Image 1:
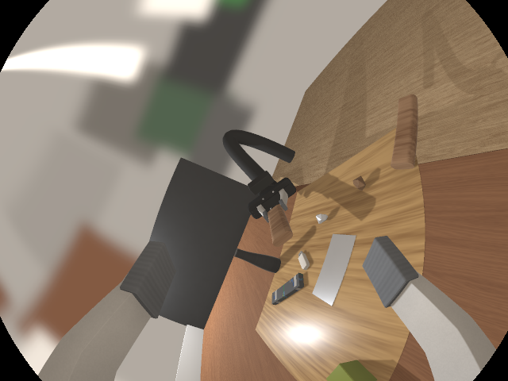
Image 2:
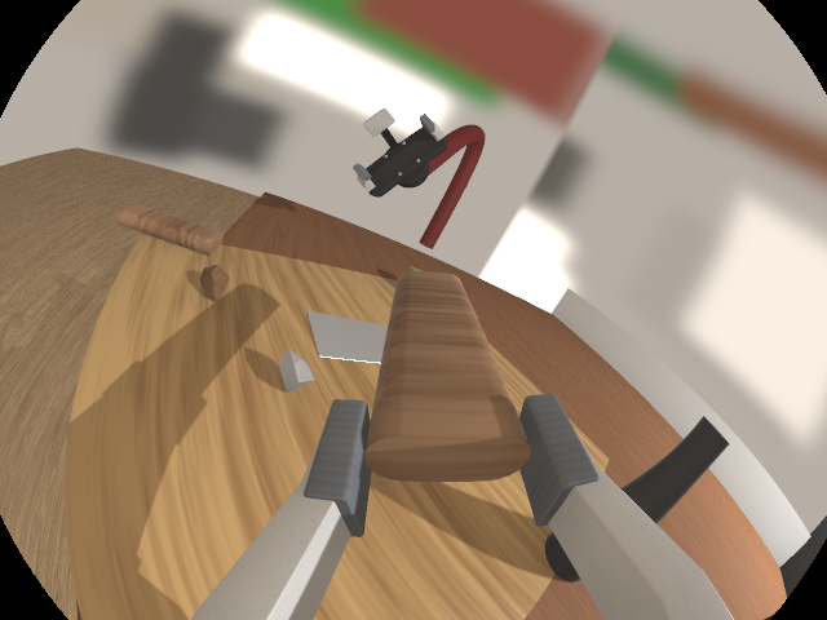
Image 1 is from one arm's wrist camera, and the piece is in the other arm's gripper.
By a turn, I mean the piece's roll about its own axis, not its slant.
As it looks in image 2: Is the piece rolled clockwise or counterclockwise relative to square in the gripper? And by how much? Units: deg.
5° clockwise
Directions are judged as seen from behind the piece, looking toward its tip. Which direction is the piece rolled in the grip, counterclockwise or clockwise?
Clockwise
